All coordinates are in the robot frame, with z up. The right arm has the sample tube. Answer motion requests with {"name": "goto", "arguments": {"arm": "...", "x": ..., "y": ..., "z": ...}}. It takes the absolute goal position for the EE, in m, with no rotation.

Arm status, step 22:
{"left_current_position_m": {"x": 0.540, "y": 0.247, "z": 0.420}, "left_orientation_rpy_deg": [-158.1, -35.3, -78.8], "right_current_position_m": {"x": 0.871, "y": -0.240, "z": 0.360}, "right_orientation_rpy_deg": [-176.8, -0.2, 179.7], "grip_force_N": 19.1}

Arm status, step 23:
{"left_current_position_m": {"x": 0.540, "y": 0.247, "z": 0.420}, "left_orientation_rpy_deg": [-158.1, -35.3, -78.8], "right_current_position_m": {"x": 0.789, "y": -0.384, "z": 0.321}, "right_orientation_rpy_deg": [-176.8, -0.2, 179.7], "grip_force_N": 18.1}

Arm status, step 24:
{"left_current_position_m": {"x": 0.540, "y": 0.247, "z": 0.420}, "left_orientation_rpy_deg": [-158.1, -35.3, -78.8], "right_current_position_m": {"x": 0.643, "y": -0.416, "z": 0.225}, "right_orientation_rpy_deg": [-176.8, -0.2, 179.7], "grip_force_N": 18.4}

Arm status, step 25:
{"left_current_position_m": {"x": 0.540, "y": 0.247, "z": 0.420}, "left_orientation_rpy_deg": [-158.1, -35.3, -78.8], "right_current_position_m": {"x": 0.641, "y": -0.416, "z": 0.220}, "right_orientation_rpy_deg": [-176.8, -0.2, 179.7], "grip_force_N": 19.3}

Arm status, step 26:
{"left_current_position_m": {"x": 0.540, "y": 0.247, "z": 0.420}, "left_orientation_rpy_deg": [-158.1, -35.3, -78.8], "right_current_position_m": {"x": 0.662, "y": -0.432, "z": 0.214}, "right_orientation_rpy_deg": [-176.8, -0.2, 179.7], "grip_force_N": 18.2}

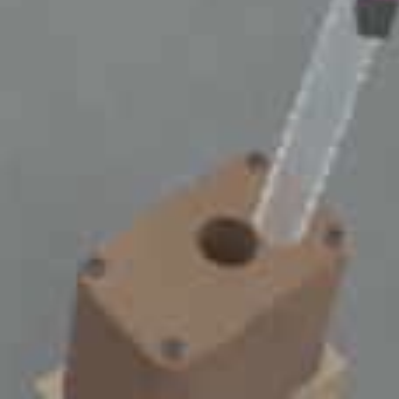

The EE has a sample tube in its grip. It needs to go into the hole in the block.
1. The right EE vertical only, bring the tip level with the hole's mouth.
{"name": "goto", "arguments": {"arm": "right", "x": 0.662, "y": -0.432, "z": 0.194}}
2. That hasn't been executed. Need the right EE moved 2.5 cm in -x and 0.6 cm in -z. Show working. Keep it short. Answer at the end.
Now at {"x": 0.662, "y": -0.432, "z": 0.214}
Move by {"x": -0.025, "y": 0.000, "z": -0.006}
x: 0.662 - 0.025 = 0.637
y: -0.432 + 0.000 = -0.432
z: 0.214 - 0.006 = 0.208
Answer: {"name": "goto", "arguments": {"arm": "right", "x": 0.637, "y": -0.432, "z": 0.208}}
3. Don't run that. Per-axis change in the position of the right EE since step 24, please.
{"x": 0.019, "y": -0.016, "z": -0.011}
